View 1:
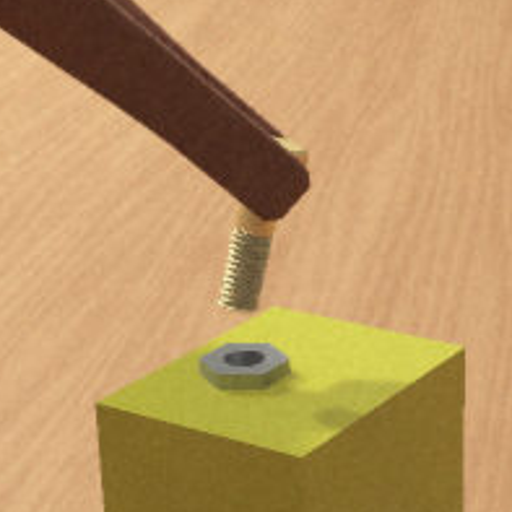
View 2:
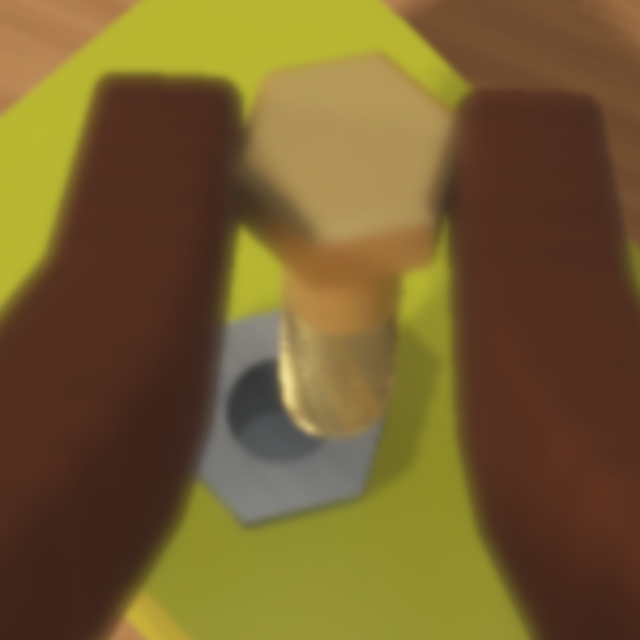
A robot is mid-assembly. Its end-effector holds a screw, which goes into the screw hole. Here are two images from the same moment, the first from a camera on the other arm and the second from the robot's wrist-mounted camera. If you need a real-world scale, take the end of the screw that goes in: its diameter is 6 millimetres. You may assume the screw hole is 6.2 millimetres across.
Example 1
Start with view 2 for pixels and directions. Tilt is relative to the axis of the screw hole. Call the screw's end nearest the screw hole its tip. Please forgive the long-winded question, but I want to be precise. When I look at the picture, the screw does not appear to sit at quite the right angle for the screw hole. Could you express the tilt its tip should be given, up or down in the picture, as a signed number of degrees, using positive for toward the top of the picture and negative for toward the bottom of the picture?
+14°
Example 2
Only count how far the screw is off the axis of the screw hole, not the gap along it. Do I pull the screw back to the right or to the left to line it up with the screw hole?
left
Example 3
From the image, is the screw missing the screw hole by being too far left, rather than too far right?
No
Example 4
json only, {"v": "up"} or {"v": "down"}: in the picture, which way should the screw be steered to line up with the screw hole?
{"v": "up"}
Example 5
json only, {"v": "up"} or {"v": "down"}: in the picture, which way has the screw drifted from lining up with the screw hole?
{"v": "down"}
